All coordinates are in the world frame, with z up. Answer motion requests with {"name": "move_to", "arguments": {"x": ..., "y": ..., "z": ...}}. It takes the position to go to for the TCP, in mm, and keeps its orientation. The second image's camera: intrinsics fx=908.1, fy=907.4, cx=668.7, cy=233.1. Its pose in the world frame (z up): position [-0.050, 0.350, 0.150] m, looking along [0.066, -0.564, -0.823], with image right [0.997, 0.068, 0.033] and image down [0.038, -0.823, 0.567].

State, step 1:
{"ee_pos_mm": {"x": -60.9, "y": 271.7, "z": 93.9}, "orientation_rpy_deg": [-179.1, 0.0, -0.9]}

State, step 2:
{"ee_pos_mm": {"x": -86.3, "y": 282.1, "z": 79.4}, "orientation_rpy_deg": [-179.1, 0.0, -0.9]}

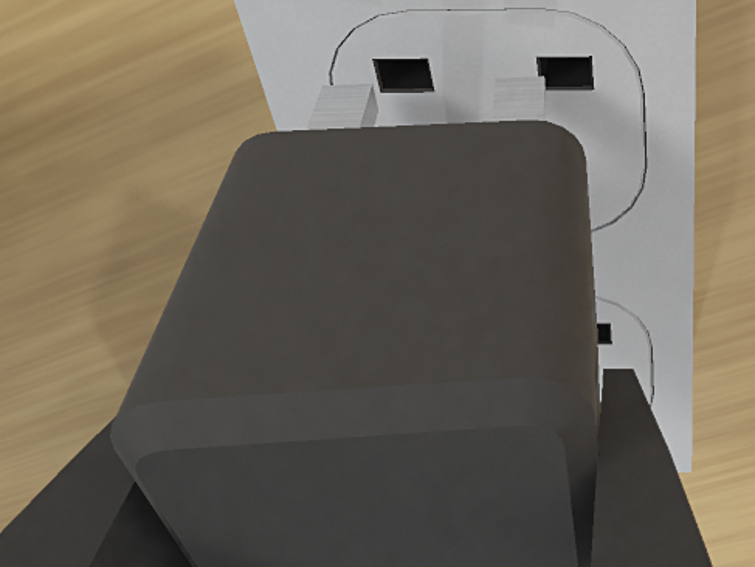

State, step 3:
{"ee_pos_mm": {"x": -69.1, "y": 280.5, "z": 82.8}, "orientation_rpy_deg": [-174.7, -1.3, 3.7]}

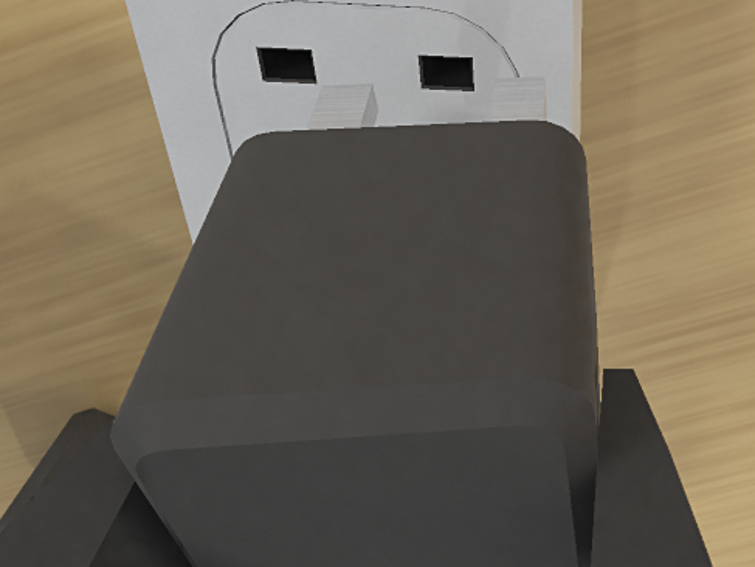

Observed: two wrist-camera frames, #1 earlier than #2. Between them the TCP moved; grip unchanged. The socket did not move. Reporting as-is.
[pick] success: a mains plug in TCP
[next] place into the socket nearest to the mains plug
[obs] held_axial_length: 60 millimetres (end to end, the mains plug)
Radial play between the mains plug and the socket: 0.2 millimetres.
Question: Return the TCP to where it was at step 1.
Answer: {"name": "move_to", "arguments": {"x": -60.9, "y": 271.7, "z": 93.9}}

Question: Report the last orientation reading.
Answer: [-174.7, -1.3, 3.7]
